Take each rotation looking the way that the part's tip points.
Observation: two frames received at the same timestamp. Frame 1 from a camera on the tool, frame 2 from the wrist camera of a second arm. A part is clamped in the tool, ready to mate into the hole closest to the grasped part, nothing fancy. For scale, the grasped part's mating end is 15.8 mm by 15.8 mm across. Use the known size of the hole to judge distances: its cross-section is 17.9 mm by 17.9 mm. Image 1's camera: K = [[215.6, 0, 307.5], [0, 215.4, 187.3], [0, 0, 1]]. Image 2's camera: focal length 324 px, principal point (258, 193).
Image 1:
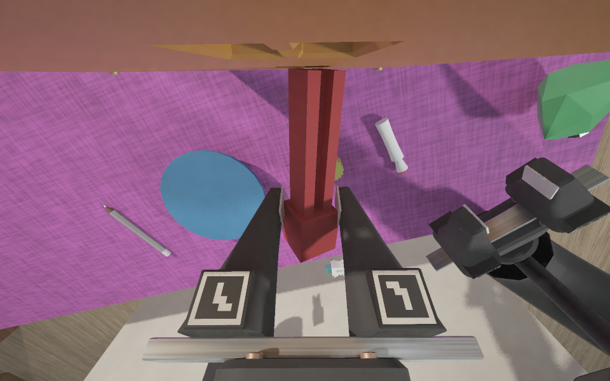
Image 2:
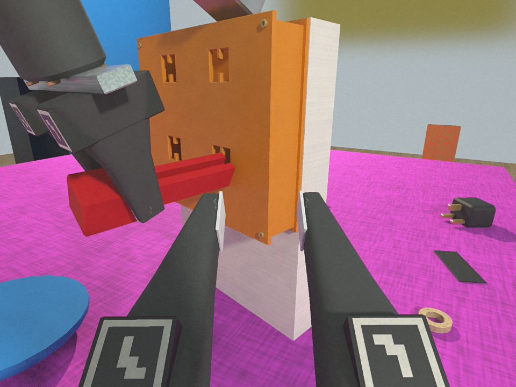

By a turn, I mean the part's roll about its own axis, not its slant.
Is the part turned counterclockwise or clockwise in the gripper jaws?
Clockwise
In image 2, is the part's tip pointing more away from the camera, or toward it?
Away
